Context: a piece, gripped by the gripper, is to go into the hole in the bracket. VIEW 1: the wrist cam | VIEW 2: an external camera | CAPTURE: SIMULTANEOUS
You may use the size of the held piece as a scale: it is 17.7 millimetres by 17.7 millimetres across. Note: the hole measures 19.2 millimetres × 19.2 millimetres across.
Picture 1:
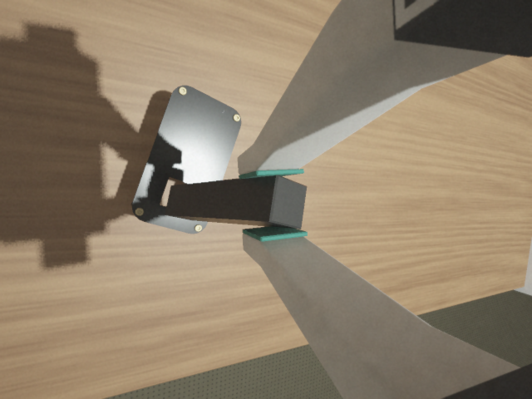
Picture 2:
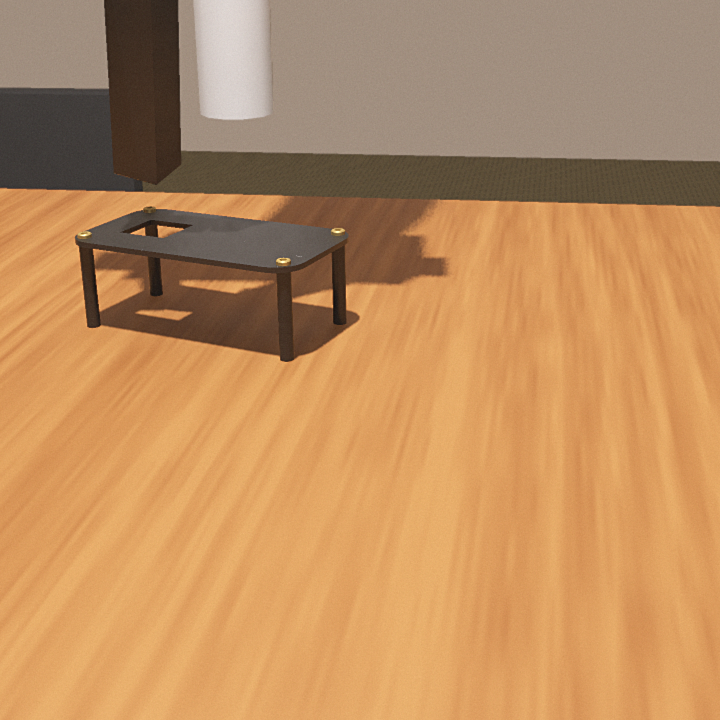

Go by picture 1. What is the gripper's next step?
Swing the piece's back end 14° left and 6° down in the image, pivoting on its tip. Roll it 4° clockwise, as seen from its back end. Shift the piece 3.1 mm right and 2.5 mm up in the image. Then guide it straight in.
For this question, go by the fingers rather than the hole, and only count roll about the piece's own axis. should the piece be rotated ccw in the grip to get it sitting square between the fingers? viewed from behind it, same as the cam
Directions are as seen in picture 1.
yes
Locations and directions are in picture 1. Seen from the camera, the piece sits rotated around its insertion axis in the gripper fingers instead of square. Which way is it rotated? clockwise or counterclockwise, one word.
clockwise
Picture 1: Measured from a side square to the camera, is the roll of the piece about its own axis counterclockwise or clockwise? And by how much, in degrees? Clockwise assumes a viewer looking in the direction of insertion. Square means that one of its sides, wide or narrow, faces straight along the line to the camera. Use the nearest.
Clockwise, 12°
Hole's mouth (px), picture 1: (178, 195)
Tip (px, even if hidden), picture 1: (181, 203)
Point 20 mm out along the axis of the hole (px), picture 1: (185, 198)
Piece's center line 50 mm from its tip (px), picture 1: (229, 203)
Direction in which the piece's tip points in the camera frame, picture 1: [-0.67, 0.01, 0.74]
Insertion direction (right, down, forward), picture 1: [-0.47, -0.11, 0.87]
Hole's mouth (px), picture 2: (157, 228)
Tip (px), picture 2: (147, 170)
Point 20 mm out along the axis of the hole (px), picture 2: (152, 174)
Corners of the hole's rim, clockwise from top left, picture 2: (119, 232), (150, 219), (193, 224), (163, 238)
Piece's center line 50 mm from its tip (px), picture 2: (142, 37)
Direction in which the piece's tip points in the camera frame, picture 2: [-0.07, 0.80, 0.59]
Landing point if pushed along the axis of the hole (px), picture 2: (152, 226)
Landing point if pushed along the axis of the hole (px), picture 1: (173, 199)
